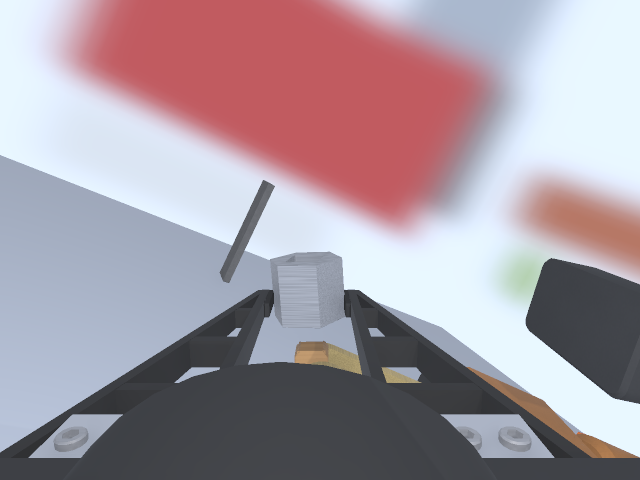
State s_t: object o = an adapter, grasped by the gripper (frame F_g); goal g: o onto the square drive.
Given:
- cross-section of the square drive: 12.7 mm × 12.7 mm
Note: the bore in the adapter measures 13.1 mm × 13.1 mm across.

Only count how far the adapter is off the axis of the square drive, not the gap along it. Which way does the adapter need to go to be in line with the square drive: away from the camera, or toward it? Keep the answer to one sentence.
It needs to go toward the camera.
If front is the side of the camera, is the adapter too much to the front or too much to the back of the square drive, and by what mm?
Too much to the back, 9 mm.
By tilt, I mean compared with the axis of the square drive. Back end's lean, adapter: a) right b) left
b
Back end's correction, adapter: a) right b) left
a
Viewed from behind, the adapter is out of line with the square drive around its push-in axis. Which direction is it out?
Clockwise
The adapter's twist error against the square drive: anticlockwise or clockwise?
The twist error is clockwise.
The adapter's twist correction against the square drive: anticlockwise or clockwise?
The twist correction is anticlockwise.
